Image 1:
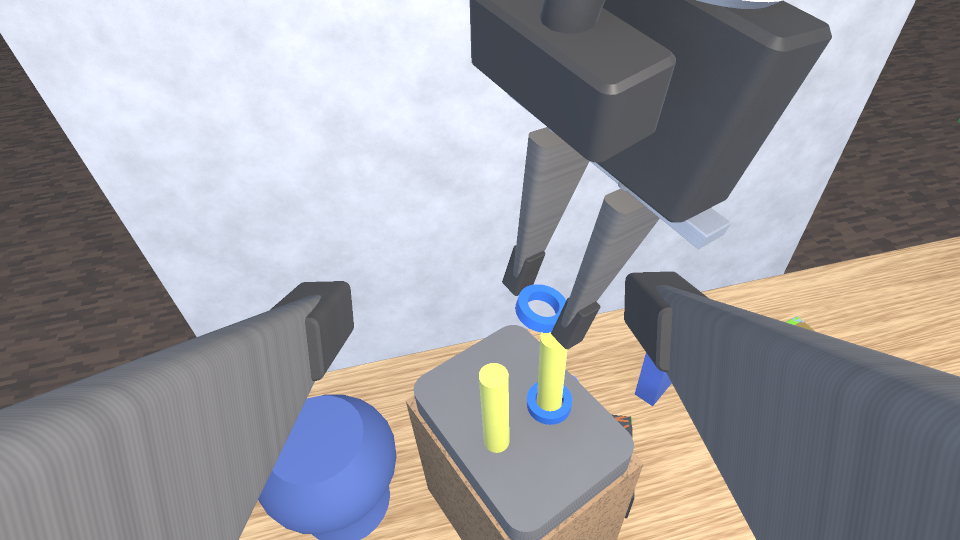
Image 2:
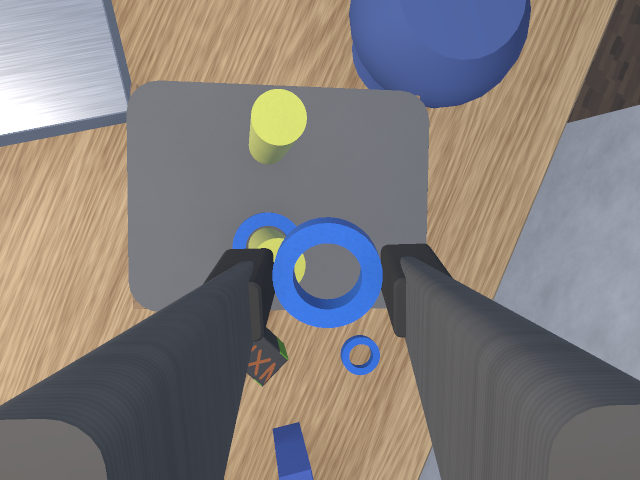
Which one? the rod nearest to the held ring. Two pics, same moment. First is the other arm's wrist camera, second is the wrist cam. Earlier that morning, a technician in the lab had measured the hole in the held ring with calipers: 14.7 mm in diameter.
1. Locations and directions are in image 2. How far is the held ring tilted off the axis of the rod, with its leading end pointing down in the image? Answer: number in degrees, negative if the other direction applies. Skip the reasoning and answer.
-11
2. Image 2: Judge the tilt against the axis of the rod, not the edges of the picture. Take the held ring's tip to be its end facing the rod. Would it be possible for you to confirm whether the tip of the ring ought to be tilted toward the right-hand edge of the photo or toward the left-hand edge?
It ought to be tilted toward the left-hand edge.
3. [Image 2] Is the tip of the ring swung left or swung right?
It's swung right.
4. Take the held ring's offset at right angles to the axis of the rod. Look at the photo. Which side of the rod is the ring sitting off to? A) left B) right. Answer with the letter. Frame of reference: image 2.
B
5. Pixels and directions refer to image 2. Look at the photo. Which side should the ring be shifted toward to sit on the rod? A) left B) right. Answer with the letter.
A
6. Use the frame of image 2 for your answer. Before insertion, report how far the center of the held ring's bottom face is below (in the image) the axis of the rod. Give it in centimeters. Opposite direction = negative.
-0.01
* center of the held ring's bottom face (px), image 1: (539, 312)
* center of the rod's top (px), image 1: (554, 337)
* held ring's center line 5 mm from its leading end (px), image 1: (542, 305)
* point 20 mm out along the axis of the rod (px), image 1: (556, 308)
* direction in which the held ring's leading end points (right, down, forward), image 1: [-0.19, 0.68, 0.71]
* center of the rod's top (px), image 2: (278, 265)
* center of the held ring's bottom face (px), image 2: (327, 268)
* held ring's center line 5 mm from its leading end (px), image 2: (327, 275)
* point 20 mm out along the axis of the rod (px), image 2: (284, 276)
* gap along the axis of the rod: 0.75 cm
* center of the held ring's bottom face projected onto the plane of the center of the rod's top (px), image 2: (322, 264)
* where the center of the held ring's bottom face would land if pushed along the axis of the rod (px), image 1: (539, 322)
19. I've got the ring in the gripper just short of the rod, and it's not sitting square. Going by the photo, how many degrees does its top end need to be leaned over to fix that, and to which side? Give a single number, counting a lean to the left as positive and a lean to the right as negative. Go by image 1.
14°
